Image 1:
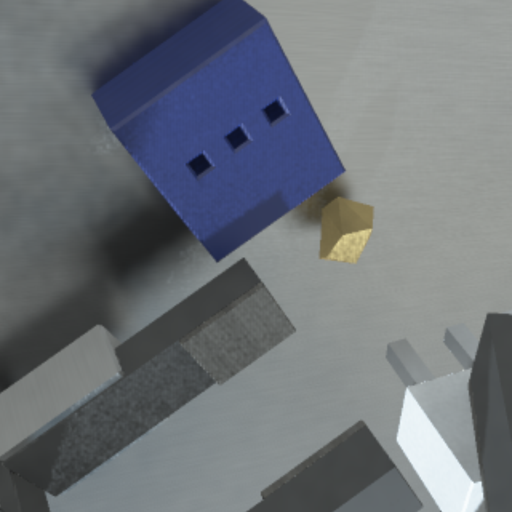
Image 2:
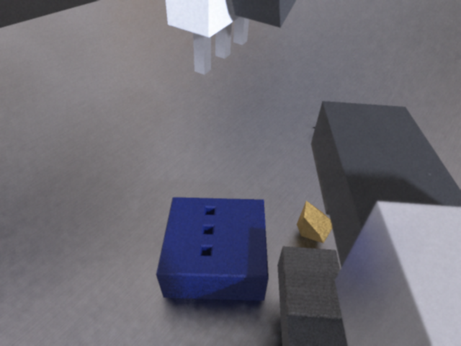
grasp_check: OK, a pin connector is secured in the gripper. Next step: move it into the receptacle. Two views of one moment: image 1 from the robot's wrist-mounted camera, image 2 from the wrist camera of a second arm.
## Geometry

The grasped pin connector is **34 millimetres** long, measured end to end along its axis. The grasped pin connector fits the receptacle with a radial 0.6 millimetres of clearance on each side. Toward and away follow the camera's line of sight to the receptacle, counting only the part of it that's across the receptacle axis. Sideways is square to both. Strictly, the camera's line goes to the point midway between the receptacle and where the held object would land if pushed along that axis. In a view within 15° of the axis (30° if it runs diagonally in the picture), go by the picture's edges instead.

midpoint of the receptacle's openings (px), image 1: [238, 138]
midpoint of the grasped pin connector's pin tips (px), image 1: [453, 332]
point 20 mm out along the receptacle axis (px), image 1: [266, 171]
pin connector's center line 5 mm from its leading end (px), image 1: [467, 350]
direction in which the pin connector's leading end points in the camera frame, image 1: [-0.39, -0.64, 0.66]
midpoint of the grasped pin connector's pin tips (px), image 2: [222, 55]
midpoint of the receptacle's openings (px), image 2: [208, 229]
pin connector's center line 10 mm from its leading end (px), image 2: [223, 24]
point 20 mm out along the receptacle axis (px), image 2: [206, 203]
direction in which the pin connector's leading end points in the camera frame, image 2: [-0.05, 0.69, 0.73]
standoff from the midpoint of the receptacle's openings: 86.6 mm
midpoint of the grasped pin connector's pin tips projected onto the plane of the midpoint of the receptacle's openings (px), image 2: [224, 216]
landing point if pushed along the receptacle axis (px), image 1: [277, 143]
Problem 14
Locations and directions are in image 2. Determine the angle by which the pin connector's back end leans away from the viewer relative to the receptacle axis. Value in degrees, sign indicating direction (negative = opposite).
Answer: -3
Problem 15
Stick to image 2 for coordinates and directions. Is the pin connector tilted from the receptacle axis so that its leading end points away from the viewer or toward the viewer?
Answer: away
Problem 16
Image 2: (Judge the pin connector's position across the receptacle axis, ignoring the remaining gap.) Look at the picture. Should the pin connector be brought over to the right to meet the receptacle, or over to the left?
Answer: left
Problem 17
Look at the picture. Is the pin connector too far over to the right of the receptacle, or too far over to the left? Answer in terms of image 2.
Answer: right
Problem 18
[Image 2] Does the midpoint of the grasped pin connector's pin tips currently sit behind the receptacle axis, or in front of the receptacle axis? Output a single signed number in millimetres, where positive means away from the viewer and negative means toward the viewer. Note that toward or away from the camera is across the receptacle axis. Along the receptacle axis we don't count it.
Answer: 7.4
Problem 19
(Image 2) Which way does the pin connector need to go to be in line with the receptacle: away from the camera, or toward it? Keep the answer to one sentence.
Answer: It needs to go toward the camera.
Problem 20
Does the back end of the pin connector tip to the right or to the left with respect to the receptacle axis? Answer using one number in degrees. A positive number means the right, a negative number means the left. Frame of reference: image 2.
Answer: 2
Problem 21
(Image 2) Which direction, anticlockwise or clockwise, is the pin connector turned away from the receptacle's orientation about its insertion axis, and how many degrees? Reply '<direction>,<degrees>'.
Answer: clockwise,28
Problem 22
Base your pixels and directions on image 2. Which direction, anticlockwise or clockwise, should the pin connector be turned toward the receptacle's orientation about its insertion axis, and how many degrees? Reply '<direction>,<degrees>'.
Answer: anticlockwise,28
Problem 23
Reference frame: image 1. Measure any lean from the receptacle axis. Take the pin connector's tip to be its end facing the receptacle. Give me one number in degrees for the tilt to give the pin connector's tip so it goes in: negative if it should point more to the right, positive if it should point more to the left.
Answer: +3°
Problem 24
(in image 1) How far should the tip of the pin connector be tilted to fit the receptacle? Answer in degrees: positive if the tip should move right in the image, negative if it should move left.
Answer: -3°
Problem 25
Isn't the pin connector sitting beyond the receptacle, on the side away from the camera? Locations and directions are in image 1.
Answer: Yes
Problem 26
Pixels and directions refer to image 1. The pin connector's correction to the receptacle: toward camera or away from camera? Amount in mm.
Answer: Toward camera, 9.1 mm.
